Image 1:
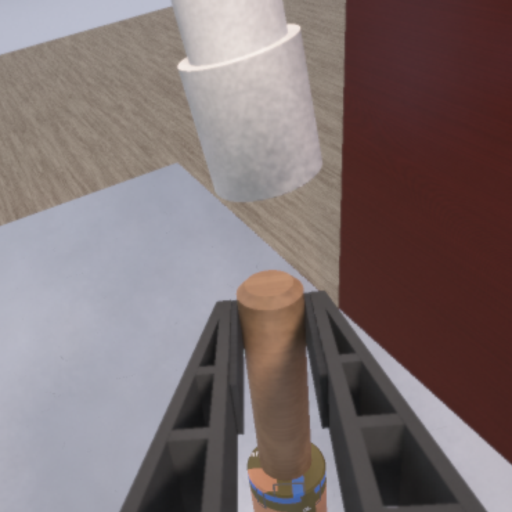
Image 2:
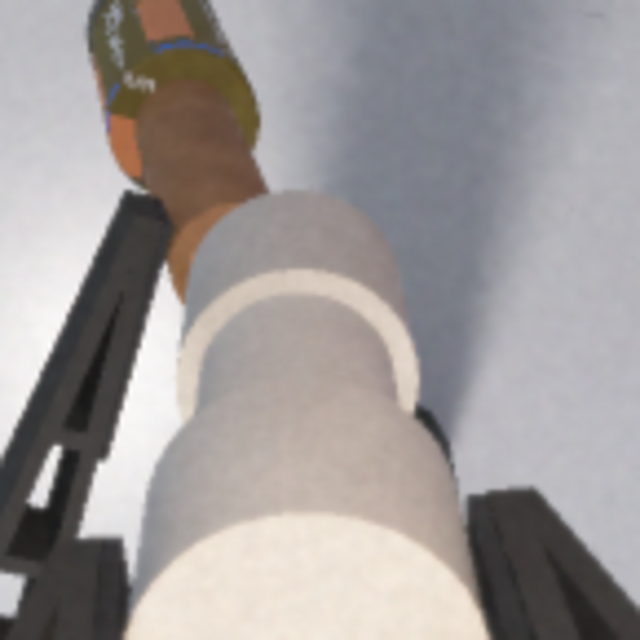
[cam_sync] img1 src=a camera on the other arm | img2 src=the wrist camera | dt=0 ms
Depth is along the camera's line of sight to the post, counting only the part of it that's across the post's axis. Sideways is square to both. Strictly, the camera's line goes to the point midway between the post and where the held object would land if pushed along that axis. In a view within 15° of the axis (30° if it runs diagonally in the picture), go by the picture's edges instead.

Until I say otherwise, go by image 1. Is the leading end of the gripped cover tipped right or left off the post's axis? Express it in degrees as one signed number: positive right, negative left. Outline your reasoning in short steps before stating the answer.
Leading end at [267, 175]
20 mm back along its center line: [242, 68]
If it were straight, that would be at [258, 64]
The difference has a component of 16.2 px left
At about 5.82 px/mm, that's 16.2 / 5.82 = 2.8 mm
Its back end leans asin(2.8 / 20) = 8° that way, so its leading end points right
Answer: 8
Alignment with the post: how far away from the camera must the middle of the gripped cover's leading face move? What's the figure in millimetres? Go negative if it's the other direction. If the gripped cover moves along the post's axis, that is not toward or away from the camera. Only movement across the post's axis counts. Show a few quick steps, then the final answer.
Image 1: leading end at [267, 175], post at [268, 282]
Image 2: leading end at [293, 294], post at [234, 271]
Let g be the gap along the axis, d the offset away from image 1's camera, and s the offset to the right in image 1
s ≈ 1.7 mm
In image 1 it looks 20.8 mm out along the axis: 0.85 g + 0.53 d = 20.8
In image 2 it looks 4.1 mm out along the axis: 0.36 g - 0.75 d + 0.55 s = 4.1
Solving: g = 20.9 mm, d = 5.8 mm
Answer: -5.8
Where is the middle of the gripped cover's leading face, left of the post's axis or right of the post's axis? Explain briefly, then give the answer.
Leading end at [267, 175], post at [268, 282]
Gap along the axis ≈ 20.9 mm
Pushed straight on, it lands at [275, 267]
Its miss has a component of 7.9 px right
Scale that way ≈ 4.67 px/mm
Offset = 7.9 / 4.67 = 1.7 mm
Answer: Right
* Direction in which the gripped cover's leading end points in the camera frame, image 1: [0.28, 0.75, 0.60]
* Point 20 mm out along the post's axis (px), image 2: [258, 339]
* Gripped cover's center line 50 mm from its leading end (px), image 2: [300, 525]
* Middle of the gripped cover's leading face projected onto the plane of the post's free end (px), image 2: [265, 226]
